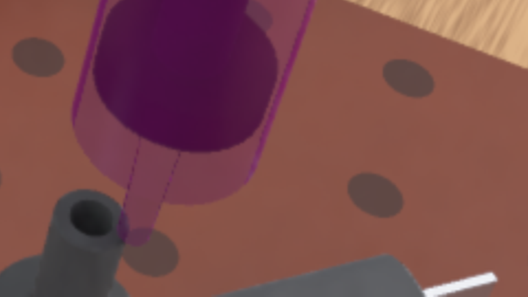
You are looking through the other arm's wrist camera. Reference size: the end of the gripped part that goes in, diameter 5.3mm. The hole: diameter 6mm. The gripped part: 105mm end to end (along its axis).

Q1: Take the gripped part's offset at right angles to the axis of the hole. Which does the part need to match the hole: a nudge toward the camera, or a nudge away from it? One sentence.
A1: It needs a nudge away from the camera.

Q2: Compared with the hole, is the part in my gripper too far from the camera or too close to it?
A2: It's too close to the camera.

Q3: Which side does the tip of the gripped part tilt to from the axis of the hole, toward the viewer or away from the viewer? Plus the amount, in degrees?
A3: 0.1° away
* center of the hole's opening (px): (91, 218)
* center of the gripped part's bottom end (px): (133, 232)
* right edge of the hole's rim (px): (113, 225)
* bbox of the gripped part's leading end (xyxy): [117, 219, 149, 246]
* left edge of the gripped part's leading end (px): (117, 227)
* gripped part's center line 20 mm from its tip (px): (166, 127)
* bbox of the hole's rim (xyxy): [69, 199, 114, 236]
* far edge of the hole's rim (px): (96, 201)
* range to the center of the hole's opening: 23.9 cm
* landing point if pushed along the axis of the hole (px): (132, 236)
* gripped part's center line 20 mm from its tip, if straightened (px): (165, 126)
